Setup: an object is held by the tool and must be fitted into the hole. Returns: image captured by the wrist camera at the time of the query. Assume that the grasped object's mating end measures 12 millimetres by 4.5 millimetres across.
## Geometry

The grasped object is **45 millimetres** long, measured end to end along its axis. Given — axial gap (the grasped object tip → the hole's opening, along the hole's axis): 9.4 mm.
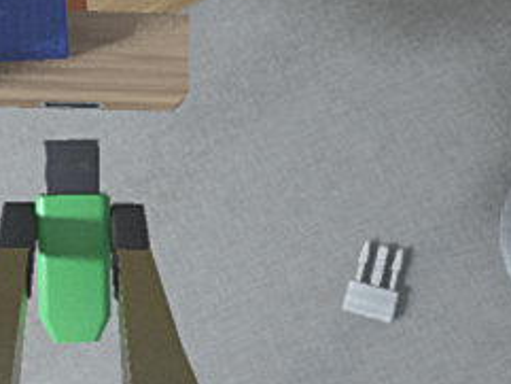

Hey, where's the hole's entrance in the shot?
(71, 105)

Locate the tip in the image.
(71, 139)

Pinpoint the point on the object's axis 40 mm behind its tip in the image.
(75, 316)

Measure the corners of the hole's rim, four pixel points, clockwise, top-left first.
(44, 102), (99, 103), (98, 108), (45, 106)

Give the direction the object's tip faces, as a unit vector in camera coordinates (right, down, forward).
[-0.02, -0.99, -0.14]

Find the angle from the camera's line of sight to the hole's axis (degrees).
77.7 degrees

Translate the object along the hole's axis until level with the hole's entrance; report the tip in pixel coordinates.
(72, 97)

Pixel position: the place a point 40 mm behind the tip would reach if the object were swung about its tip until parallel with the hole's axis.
(67, 322)

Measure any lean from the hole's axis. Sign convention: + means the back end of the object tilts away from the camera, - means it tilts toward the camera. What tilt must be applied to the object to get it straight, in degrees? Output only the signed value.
-10.6

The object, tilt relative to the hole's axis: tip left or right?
left

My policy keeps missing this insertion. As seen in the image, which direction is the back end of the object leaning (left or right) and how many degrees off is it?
Right, 2.8 degrees

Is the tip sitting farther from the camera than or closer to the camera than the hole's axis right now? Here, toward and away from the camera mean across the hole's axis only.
closer
